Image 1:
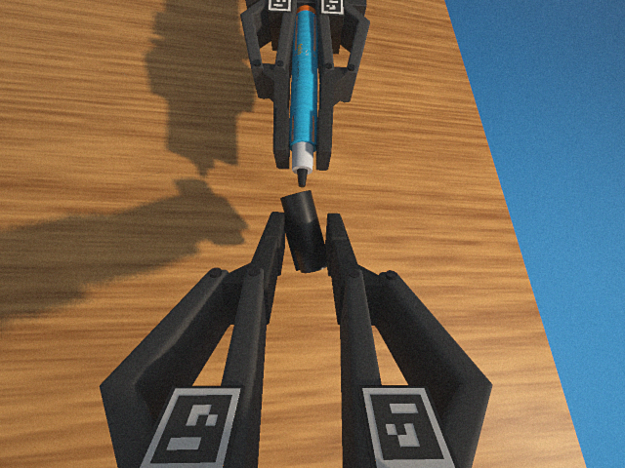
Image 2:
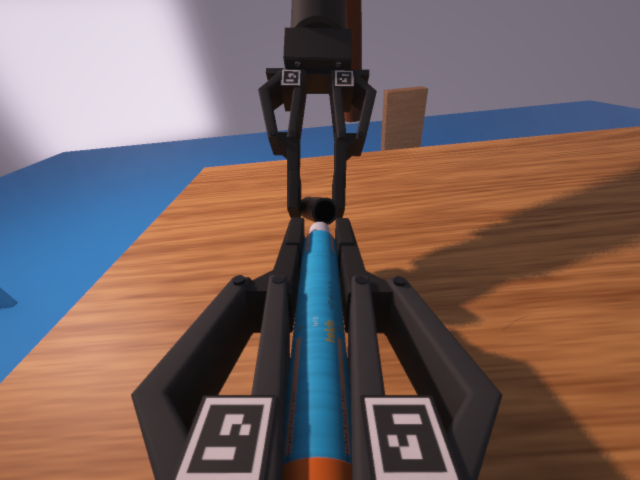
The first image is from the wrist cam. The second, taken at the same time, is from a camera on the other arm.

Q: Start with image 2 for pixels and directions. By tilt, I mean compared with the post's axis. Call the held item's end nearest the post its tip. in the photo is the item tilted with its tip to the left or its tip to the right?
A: right

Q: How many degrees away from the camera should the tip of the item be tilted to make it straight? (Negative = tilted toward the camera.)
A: 19°

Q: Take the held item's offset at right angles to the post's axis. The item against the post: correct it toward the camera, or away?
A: away

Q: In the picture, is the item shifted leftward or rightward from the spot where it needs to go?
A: It's shifted rightward.

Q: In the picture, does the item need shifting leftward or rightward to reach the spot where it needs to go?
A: It needs shifting leftward.
